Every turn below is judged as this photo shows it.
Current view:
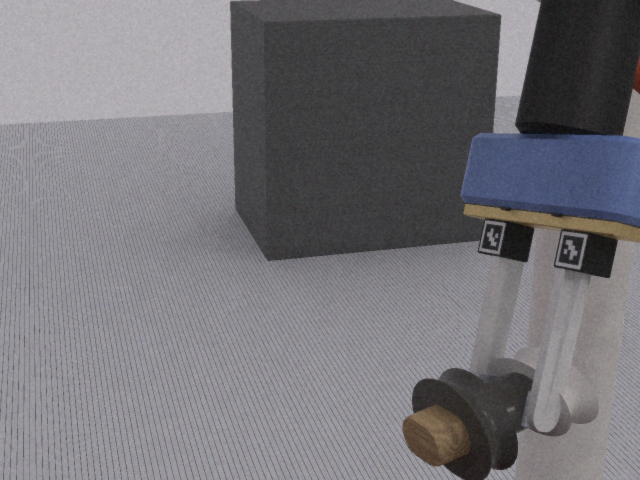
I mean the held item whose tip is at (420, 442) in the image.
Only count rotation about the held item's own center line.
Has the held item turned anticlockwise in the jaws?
no

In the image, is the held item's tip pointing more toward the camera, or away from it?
toward

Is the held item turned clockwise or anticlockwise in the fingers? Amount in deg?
clockwise, 6 degrees
